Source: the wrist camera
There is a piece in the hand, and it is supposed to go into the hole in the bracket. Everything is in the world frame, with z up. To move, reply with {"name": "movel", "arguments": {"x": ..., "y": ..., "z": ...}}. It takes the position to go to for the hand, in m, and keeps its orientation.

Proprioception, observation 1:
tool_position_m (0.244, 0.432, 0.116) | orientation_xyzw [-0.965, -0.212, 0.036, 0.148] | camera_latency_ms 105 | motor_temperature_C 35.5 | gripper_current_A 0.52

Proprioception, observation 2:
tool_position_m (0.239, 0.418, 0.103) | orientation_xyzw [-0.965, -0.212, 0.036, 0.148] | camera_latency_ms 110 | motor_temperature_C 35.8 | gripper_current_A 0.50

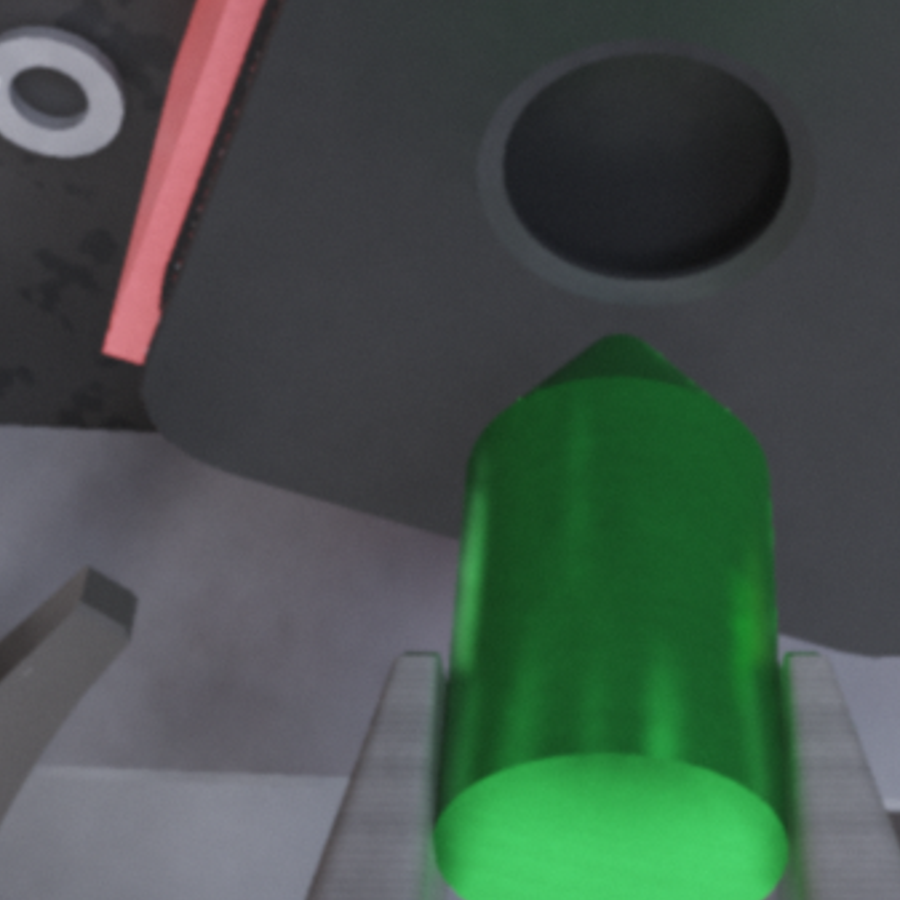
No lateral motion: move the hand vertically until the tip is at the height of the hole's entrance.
{"name": "movel", "arguments": {"x": 0.239, "y": 0.418, "z": 0.090}}
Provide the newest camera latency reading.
110 ms
